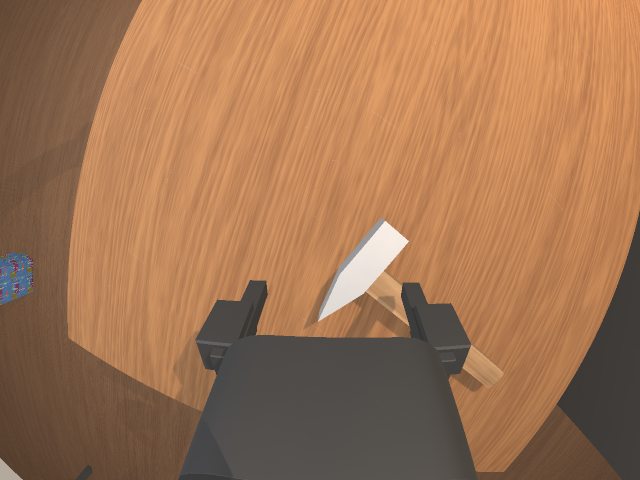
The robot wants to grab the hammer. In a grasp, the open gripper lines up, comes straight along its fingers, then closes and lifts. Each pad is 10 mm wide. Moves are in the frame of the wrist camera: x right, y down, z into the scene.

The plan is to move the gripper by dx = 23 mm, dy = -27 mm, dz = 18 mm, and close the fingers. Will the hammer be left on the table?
No

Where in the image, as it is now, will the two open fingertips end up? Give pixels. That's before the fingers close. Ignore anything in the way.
(304, 243) and (426, 245)

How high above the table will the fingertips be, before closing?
12 mm

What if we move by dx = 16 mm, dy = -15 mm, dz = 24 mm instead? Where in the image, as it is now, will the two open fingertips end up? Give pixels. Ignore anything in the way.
(294, 261) and (414, 262)

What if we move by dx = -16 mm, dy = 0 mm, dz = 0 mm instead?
(242, 286) and (376, 289)
